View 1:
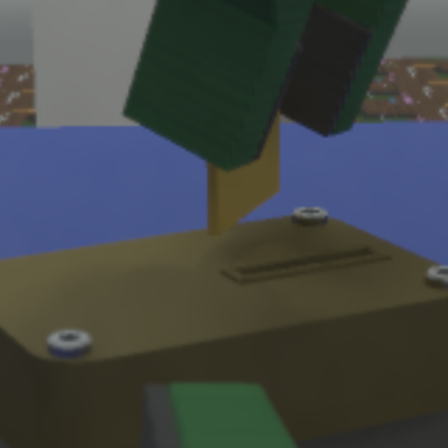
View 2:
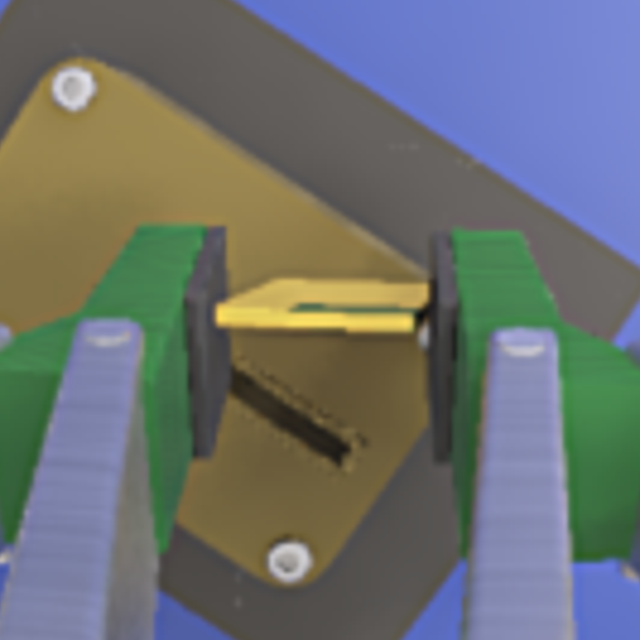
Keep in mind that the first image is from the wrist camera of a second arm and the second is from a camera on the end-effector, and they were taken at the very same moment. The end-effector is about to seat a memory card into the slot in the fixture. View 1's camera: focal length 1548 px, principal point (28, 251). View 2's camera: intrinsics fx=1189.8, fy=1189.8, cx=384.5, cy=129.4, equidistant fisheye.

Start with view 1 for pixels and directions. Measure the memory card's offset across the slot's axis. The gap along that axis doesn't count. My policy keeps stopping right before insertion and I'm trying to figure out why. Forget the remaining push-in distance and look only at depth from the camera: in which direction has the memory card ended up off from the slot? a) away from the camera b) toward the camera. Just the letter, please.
a
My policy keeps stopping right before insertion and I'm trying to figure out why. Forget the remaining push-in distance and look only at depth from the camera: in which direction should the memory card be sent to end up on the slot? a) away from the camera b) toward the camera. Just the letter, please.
b
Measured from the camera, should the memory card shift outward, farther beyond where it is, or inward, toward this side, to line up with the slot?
Inward
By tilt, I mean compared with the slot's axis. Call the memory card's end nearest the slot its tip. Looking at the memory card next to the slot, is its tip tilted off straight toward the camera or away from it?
Its tip is tilted off away from the camera.
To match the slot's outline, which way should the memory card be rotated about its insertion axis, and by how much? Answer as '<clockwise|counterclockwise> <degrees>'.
clockwise 33
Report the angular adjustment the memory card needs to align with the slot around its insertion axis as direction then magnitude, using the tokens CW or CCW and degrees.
CW 33
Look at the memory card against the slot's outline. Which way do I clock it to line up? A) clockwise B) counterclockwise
A
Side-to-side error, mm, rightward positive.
-11 mm
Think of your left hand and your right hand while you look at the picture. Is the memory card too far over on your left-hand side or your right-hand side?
It's too far over on the left-hand side.
